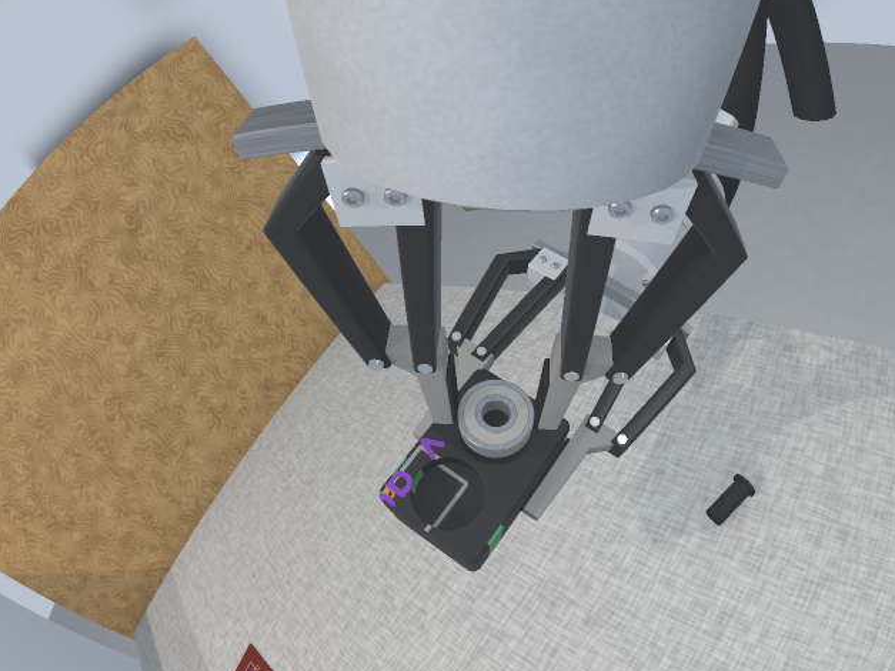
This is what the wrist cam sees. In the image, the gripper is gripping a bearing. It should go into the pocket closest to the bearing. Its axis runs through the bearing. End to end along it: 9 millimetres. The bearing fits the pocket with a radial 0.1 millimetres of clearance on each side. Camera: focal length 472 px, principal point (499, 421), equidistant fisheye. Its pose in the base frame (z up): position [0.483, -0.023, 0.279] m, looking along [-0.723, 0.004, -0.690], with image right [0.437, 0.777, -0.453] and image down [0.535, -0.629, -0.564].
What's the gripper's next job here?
It's lined up and straight, so guide it straight in.
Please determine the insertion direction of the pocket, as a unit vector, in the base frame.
[-0.47, -0.26, -0.84]
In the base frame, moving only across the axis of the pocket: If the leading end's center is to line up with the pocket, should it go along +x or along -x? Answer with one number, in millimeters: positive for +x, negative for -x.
0.0
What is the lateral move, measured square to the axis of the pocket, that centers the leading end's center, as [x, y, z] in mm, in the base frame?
[0.0, 0.0, 0.0]
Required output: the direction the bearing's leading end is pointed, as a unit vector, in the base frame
[-0.47, -0.26, -0.84]
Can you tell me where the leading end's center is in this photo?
(495, 422)
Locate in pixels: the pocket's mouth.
(495, 429)
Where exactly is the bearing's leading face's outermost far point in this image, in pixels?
(497, 389)
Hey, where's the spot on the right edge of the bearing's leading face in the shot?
(532, 424)
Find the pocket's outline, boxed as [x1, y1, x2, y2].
[459, 397, 530, 463]
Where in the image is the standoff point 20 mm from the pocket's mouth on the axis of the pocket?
(496, 410)
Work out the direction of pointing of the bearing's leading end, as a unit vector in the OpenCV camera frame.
[-0.03, 0.38, 0.92]
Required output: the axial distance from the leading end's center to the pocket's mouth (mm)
8.0 mm
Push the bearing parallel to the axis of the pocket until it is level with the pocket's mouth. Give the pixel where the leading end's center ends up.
(495, 429)
